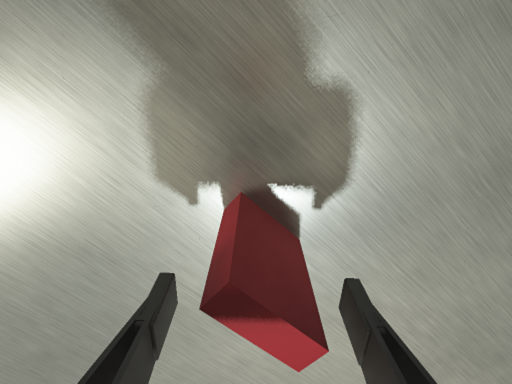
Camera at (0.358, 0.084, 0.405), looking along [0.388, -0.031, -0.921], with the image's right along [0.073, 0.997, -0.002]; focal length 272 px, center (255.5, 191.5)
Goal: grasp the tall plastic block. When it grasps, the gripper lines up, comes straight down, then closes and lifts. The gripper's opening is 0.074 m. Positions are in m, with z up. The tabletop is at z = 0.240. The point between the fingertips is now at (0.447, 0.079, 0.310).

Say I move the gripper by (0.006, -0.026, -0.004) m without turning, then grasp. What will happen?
A finger hits the tall plastic block on the way in.

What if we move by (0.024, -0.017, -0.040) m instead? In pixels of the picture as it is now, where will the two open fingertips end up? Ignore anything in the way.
(175, 274) and (294, 278)

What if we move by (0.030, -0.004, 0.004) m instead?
(178, 343) and (332, 347)

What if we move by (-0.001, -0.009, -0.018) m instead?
(169, 262) and (314, 267)

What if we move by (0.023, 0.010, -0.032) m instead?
(216, 279) and (341, 283)
